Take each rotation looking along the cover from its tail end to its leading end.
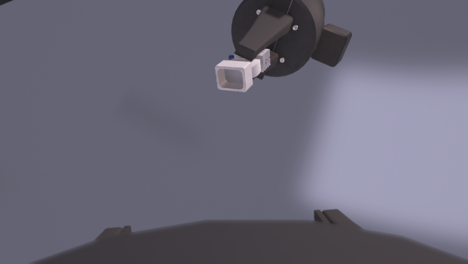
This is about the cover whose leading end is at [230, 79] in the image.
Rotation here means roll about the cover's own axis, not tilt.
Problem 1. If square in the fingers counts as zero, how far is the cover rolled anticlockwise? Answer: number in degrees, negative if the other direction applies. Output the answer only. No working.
-23

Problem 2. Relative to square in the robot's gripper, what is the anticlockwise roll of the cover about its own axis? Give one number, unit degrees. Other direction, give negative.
-23
